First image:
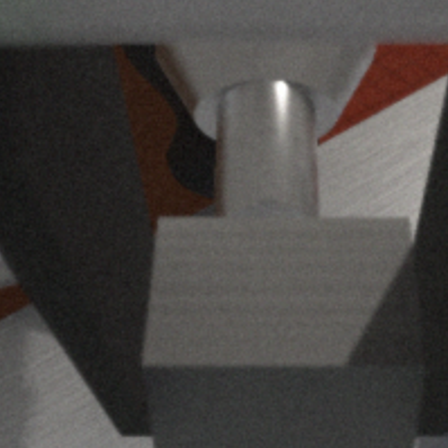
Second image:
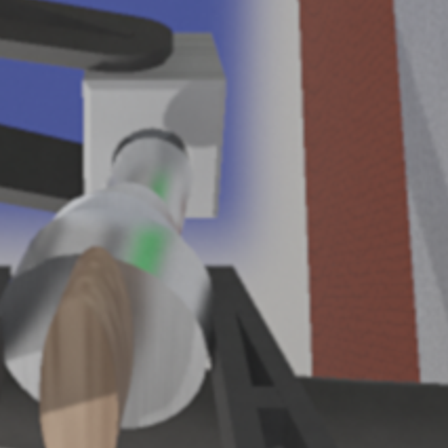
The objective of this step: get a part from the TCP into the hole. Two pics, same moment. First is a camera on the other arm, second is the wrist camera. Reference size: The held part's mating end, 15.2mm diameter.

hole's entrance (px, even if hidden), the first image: (298, 287)
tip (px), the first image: (267, 235)
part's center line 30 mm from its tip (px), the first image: (265, 79)
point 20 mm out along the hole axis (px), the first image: (297, 194)
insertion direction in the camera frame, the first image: [0.00, 0.76, -0.65]
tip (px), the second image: (153, 172)
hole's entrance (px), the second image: (151, 163)
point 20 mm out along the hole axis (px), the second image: (157, 221)
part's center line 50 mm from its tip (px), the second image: (92, 360)
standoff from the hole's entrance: 10.4 mm
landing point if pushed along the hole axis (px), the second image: (150, 145)
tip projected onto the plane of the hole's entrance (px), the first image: (266, 286)

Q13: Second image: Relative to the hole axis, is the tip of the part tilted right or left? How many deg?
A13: right, 12 degrees

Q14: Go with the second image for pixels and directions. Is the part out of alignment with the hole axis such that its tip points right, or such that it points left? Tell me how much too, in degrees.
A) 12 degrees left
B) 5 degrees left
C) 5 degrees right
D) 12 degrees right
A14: D

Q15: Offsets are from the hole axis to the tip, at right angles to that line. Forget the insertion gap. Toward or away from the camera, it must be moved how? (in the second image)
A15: Away from the camera

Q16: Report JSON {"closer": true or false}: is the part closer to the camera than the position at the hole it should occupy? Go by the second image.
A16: {"closer": true}

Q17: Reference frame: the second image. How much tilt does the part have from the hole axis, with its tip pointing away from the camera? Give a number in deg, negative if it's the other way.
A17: 2

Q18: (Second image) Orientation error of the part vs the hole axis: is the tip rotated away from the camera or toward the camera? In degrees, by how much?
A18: away, 2 degrees
